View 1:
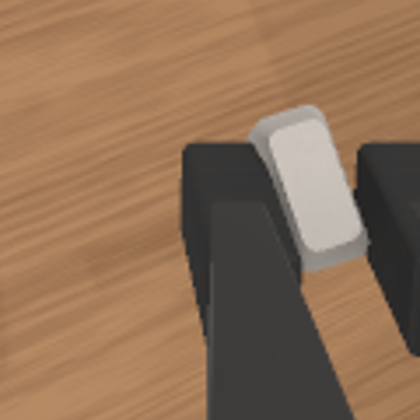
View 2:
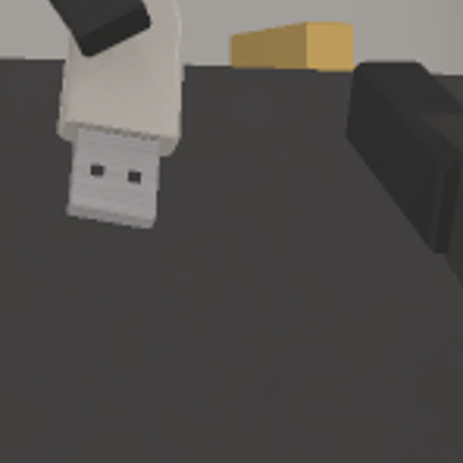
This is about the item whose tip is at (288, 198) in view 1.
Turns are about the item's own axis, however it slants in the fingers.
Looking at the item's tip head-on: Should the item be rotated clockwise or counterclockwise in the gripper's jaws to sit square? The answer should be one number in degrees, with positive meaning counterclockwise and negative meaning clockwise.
17

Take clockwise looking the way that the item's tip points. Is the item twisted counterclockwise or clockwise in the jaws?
Counterclockwise

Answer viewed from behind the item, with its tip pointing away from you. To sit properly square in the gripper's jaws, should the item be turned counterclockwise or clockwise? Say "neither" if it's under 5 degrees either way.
Clockwise
